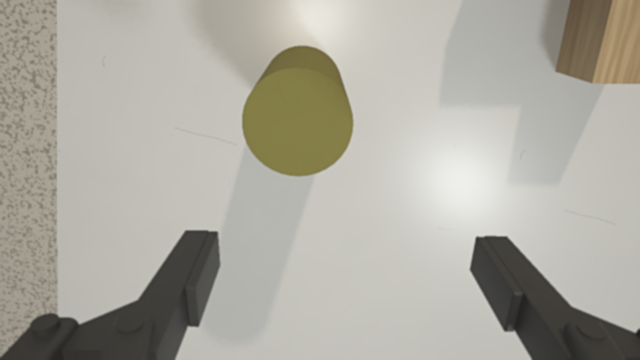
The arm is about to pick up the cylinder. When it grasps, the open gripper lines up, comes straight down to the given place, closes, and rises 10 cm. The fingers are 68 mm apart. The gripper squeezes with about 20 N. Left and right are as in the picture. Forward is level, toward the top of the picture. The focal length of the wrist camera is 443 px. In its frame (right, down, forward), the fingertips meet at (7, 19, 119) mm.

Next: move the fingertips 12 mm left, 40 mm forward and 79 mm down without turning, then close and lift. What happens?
It slips out as the fingers close.

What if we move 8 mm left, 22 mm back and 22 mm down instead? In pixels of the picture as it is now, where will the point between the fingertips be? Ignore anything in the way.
(317, 272)

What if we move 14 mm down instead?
(343, 226)

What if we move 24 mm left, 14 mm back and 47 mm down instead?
(273, 215)
